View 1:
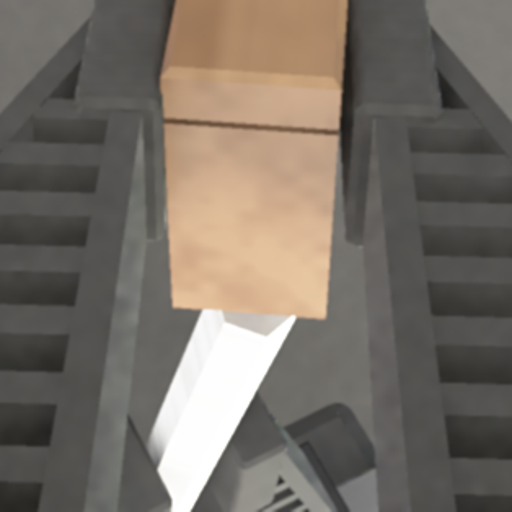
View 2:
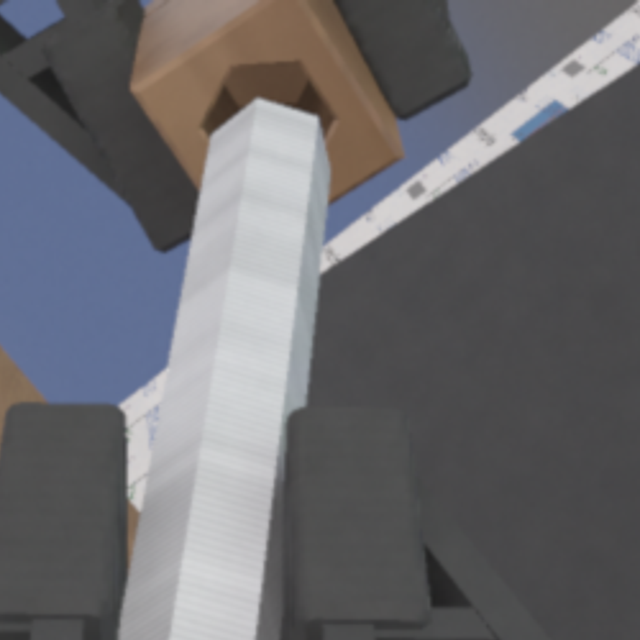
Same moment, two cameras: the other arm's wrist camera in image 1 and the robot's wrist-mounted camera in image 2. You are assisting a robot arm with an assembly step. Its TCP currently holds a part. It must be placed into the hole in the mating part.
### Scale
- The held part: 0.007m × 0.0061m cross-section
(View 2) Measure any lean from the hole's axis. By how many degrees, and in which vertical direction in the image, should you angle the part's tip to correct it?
16° down
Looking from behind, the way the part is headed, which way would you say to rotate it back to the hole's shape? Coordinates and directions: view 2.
Counterclockwise.
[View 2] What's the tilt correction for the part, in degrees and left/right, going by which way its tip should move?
5° left
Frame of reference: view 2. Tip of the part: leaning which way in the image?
Right
